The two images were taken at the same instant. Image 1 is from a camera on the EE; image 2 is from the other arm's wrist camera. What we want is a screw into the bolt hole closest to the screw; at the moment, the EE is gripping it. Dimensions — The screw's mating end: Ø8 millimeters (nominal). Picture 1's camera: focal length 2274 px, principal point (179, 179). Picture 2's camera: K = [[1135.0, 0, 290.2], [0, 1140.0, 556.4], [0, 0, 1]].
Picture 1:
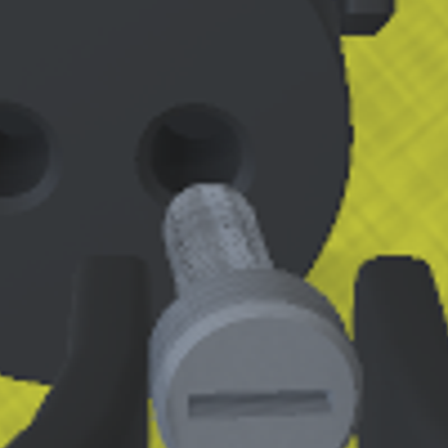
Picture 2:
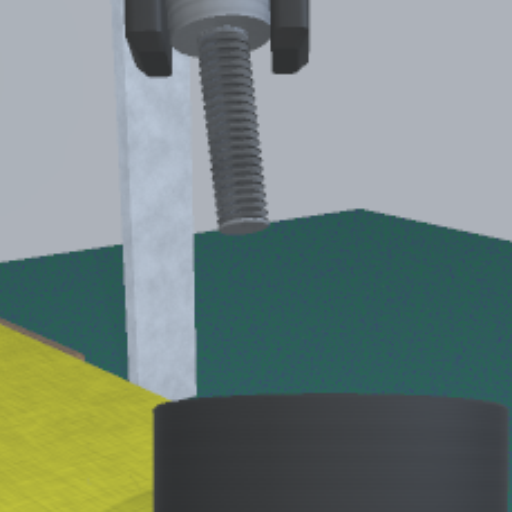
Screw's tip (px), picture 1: (208, 224)
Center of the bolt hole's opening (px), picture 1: (195, 160)
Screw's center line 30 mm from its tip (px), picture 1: (252, 373)
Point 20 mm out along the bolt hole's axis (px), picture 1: (191, 235)
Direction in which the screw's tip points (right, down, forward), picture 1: [-0.09, -0.35, 0.93]
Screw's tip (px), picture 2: (243, 228)
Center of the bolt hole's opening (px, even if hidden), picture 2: (254, 409)
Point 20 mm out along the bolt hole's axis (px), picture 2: (254, 277)
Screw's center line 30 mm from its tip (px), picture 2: (220, 23)
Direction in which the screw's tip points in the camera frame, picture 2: [0.11, 0.99, 0.05]
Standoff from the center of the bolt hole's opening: 26.5 mm
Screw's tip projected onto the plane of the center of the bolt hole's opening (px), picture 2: (243, 407)
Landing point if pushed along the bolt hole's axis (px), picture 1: (211, 125)
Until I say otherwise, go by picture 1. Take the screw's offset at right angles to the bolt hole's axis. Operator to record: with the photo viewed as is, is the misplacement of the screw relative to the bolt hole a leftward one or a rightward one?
Rightward
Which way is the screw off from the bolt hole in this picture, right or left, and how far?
Right, 1.4 mm
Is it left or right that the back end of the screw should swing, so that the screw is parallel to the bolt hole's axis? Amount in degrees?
Left, 7°
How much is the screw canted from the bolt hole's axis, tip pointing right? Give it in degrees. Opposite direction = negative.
-7
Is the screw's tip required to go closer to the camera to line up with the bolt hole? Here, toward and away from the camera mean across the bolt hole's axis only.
No
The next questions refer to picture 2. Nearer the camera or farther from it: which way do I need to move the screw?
Farther from it.
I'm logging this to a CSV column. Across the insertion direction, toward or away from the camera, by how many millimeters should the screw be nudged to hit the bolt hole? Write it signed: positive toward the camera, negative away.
-3.5
